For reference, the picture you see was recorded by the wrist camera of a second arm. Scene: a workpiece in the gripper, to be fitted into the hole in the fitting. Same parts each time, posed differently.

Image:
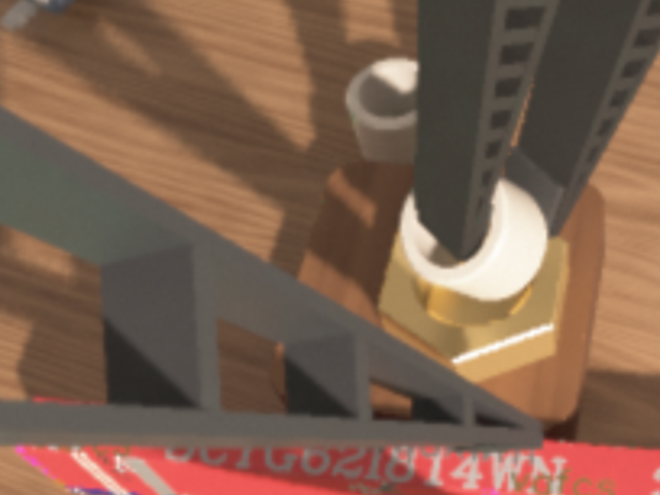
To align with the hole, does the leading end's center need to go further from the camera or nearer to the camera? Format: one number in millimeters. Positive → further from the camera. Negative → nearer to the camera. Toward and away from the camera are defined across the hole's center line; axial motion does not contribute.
2.4

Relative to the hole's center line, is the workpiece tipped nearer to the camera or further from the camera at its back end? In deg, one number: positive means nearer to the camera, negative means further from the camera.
18
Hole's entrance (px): [473, 274]

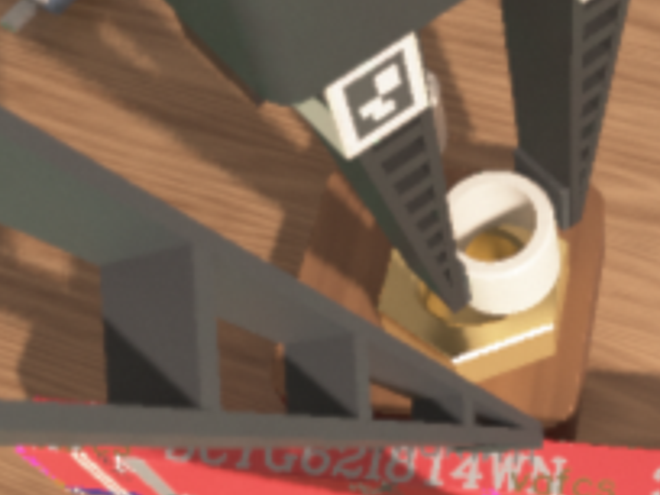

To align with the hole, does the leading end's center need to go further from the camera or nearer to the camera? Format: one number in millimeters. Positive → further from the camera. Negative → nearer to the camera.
1.5

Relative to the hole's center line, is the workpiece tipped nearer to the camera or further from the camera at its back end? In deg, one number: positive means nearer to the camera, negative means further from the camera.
8
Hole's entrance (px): [473, 274]

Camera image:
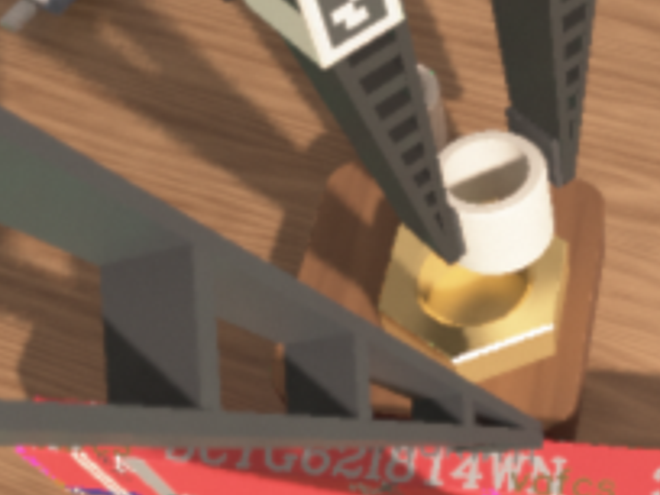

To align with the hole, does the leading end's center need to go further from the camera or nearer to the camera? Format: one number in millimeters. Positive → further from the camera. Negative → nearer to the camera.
-6.6

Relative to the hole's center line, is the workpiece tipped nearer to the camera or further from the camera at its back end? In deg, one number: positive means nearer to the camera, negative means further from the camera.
-5
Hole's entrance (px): [473, 274]

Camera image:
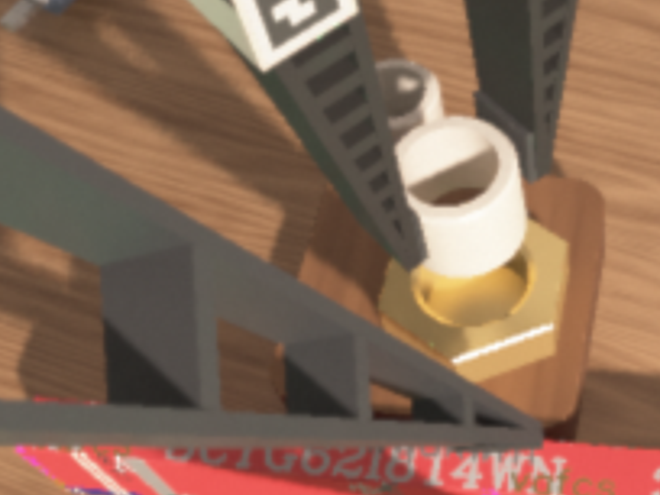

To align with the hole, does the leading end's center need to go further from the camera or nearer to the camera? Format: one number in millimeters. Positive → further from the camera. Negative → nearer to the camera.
6.6

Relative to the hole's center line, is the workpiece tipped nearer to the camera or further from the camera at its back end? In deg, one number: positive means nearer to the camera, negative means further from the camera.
1
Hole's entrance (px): [473, 274]

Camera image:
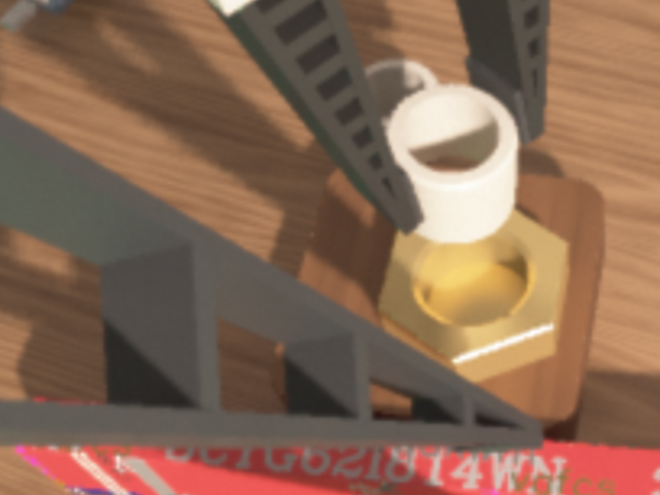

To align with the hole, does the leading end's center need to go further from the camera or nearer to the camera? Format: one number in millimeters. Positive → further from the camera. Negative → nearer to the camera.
-3.0

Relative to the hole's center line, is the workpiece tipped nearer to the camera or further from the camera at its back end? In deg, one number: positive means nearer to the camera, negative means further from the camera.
4
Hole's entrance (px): [473, 274]

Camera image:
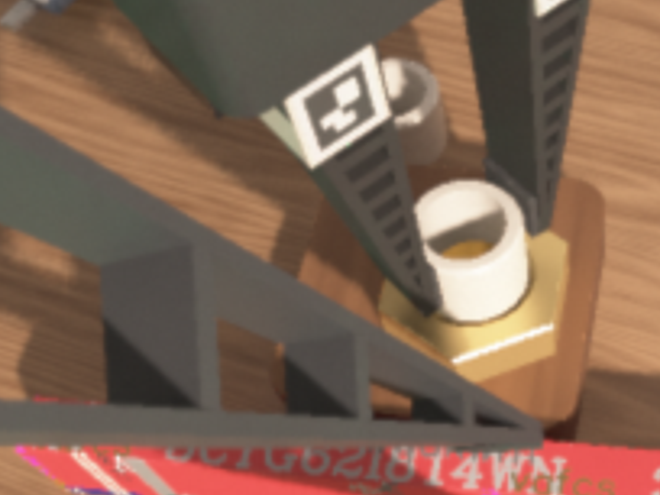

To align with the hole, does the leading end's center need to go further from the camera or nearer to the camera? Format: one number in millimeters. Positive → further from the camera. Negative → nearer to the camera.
0.0

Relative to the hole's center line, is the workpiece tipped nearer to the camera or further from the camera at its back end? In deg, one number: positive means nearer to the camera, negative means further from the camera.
0
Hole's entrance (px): [473, 274]

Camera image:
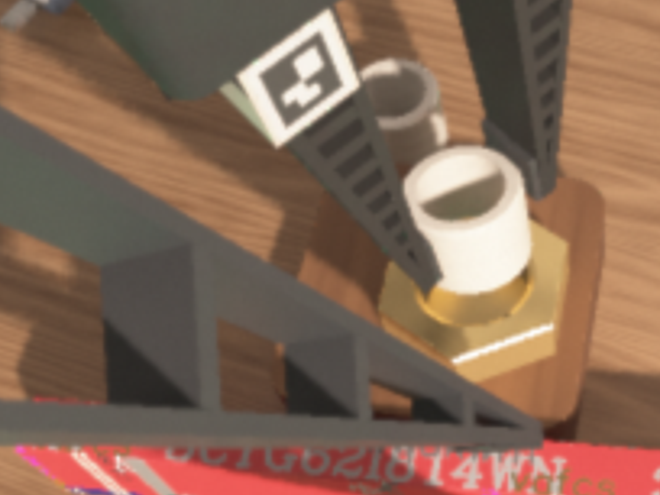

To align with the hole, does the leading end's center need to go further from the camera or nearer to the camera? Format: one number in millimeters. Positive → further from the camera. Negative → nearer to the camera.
1.4

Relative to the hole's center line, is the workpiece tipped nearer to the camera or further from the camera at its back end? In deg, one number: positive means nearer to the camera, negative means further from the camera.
-6
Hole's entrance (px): [473, 274]

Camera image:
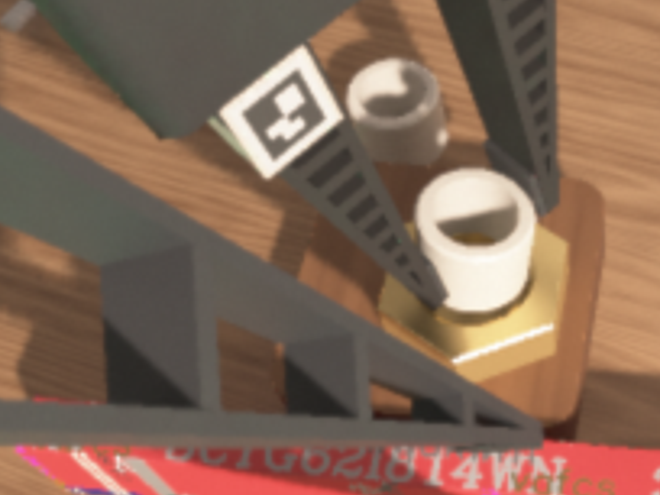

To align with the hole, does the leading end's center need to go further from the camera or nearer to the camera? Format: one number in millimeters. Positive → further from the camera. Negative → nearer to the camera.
-0.1

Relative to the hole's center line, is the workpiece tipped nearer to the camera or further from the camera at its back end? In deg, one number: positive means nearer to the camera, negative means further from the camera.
0
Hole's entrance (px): [473, 274]
